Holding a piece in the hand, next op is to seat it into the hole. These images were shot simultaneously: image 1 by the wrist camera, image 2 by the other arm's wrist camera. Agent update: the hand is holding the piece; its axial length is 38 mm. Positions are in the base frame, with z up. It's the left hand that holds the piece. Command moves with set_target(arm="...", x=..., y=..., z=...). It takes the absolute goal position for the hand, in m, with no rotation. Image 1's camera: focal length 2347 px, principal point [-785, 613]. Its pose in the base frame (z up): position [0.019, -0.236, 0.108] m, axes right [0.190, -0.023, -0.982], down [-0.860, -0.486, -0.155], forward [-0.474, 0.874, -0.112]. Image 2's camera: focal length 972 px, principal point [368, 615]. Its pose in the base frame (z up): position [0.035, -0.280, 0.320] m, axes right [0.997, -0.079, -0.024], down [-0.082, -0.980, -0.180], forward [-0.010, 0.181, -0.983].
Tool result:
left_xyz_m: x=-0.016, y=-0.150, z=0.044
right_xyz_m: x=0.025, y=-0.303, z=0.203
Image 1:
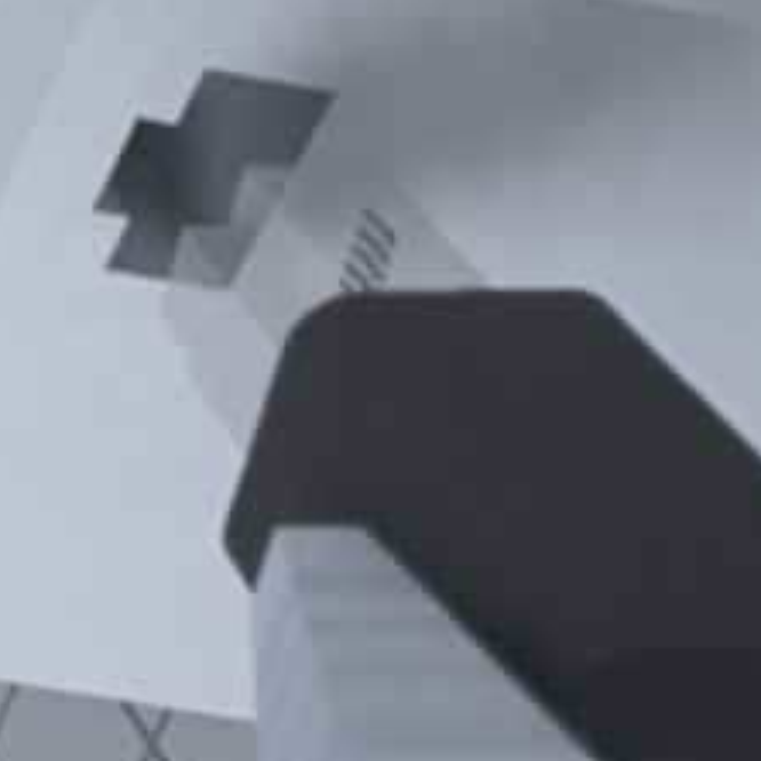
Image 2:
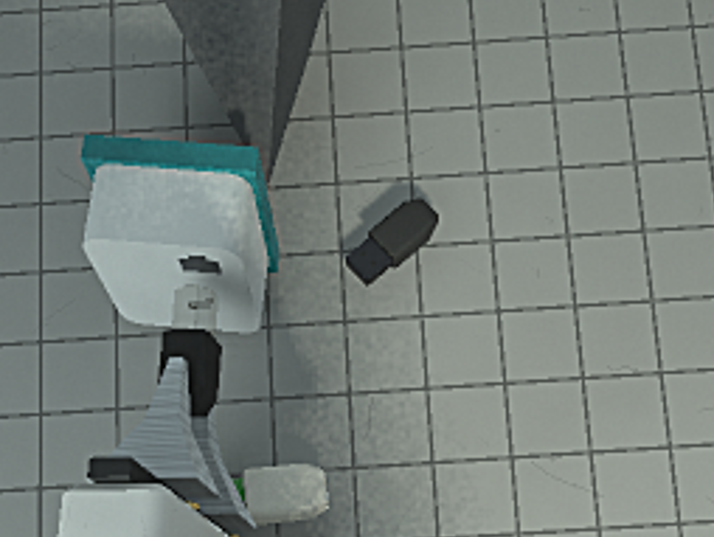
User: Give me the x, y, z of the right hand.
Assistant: x=0.025, y=-0.303, z=0.203
